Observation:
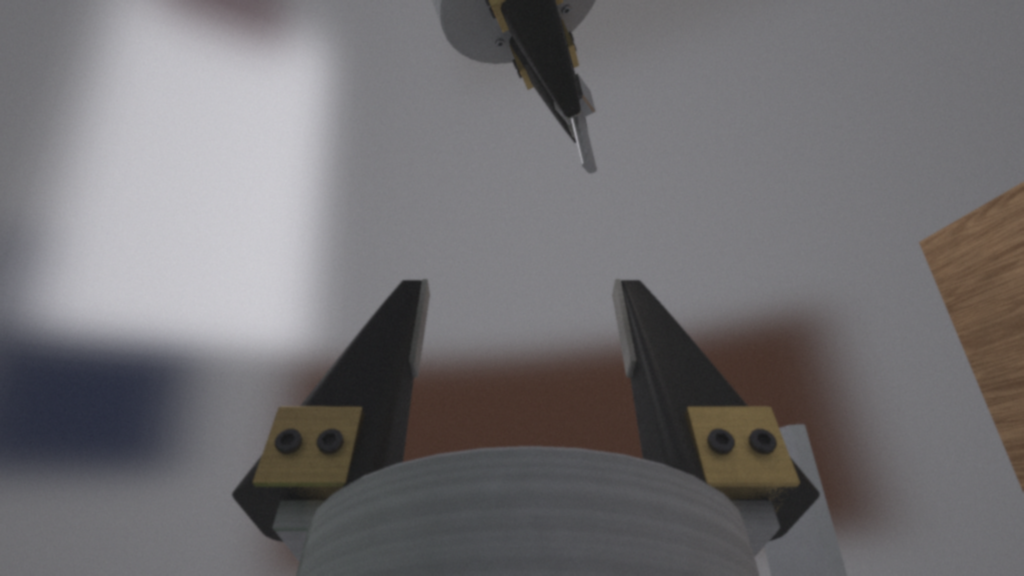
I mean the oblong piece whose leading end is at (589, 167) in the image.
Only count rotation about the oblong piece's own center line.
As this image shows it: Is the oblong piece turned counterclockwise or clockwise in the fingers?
counterclockwise
